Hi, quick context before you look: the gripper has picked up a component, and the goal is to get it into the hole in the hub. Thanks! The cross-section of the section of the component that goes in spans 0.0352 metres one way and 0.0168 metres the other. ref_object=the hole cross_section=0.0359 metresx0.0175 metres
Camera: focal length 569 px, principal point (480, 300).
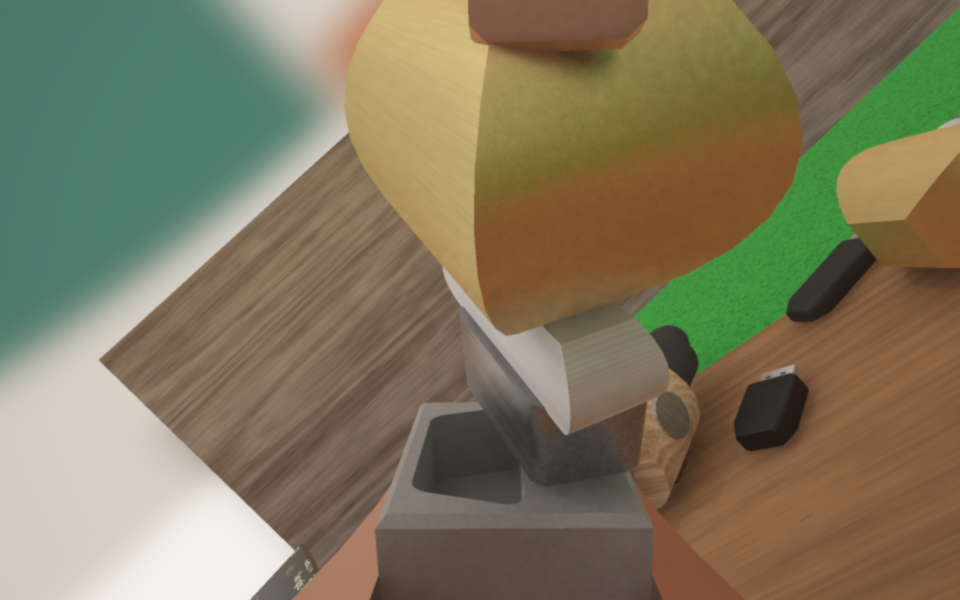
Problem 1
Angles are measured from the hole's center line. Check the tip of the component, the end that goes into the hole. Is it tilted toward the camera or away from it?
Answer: Away from it
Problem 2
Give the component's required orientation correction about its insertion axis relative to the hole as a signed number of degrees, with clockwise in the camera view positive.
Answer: 26°
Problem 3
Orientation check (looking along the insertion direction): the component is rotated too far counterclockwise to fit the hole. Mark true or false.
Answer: True
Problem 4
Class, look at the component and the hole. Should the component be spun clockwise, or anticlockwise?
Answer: clockwise
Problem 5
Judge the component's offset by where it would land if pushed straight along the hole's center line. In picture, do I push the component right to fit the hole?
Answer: No
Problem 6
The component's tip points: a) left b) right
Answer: b
